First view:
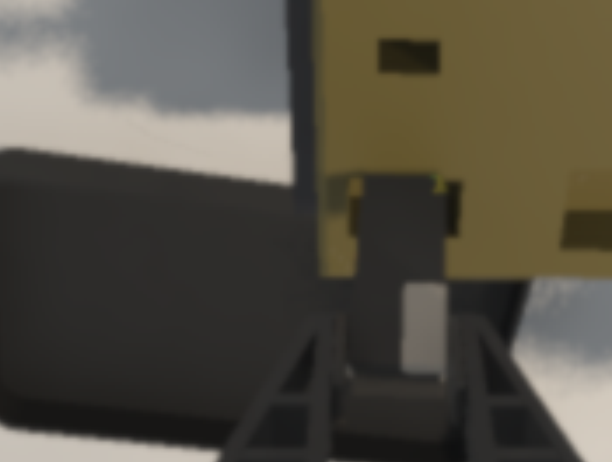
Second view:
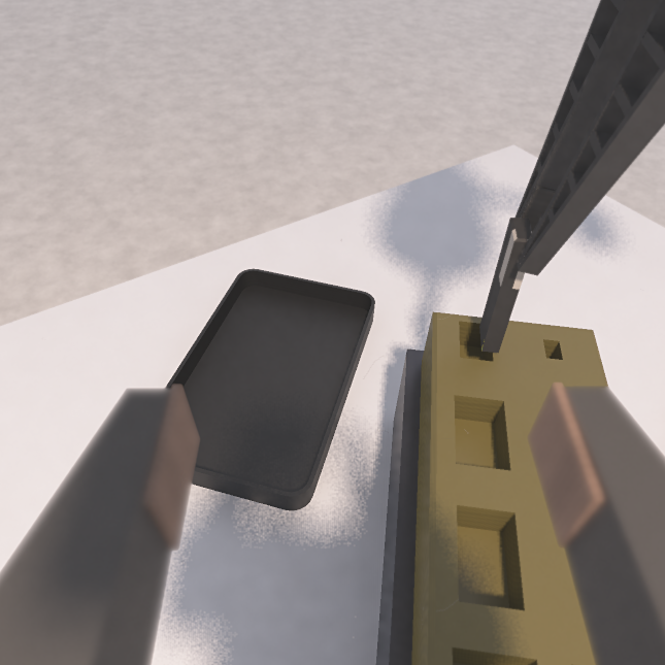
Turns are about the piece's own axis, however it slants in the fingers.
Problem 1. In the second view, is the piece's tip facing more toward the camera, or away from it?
Away
